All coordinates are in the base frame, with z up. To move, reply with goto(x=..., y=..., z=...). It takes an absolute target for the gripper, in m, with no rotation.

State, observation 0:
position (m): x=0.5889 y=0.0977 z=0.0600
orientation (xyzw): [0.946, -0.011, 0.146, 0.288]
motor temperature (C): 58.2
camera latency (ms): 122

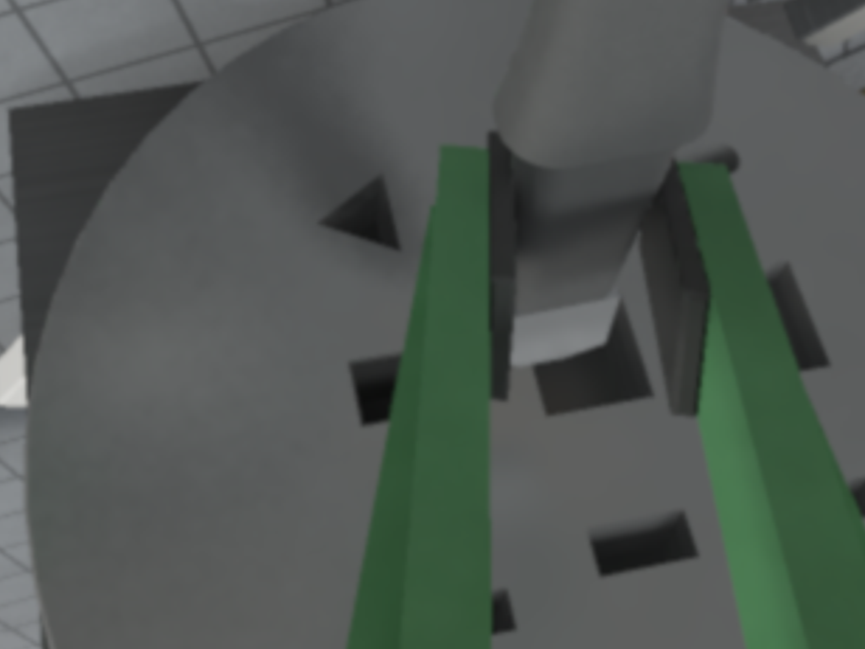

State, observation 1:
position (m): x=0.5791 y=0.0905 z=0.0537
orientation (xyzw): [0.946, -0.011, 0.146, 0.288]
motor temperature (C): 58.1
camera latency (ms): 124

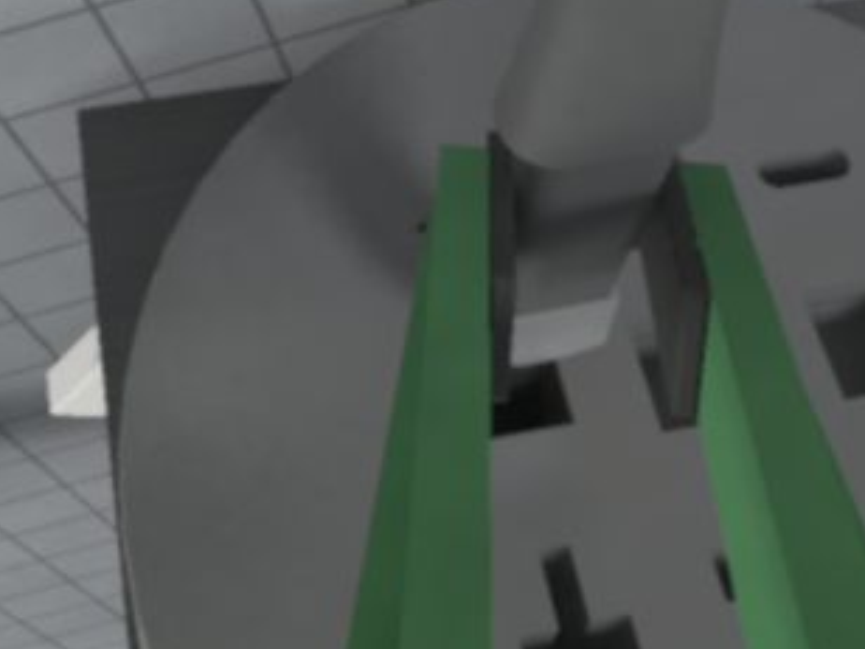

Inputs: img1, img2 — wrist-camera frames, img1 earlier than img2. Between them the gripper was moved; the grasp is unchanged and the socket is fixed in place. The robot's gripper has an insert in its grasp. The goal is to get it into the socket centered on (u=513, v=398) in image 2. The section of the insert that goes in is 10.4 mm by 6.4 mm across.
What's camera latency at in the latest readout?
124 ms
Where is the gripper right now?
x=0.5791 y=0.0905 z=0.0537
